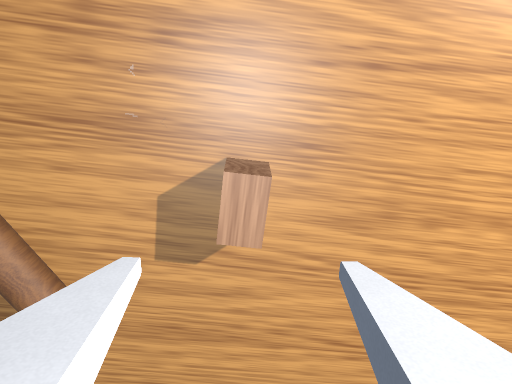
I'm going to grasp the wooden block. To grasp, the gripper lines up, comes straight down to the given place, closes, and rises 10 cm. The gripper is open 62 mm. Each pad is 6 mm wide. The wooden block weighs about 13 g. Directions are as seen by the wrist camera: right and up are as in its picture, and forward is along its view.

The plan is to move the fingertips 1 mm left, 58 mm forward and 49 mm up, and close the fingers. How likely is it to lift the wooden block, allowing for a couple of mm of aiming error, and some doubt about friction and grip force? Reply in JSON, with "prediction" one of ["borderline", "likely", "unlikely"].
{"prediction": "unlikely"}

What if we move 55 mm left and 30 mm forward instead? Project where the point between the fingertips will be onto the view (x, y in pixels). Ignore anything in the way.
(104, 251)

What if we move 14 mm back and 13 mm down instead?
(239, 323)

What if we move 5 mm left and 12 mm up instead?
(226, 229)
